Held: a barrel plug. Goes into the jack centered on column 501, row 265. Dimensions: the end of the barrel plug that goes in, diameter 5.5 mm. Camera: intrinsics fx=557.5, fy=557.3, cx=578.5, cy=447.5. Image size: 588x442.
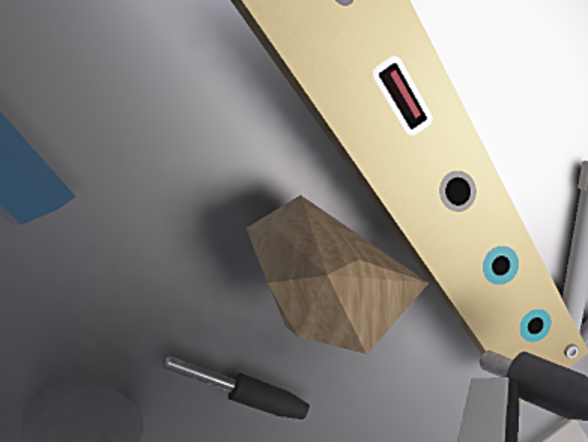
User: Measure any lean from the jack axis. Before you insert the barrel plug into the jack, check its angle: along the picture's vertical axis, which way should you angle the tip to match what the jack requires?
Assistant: Down
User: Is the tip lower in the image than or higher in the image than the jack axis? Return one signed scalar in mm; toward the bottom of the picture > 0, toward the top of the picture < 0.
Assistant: 14.8
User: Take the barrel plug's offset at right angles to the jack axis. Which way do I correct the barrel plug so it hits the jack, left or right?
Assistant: right
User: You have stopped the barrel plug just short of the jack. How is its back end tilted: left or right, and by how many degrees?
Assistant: Right, 31°
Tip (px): [483, 359]
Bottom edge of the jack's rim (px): [501, 275]
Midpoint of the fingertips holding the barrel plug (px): [561, 390]
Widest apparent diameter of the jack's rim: 21 px
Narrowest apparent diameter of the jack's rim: 18 px
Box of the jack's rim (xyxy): [491, 255, 510, 275]
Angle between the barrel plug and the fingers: 58°
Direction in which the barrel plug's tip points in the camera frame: [-0.86, -0.39, 0.32]
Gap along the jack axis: 22.2 mm
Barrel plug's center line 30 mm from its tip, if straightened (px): [533, 416]
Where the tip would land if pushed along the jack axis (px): [455, 325]
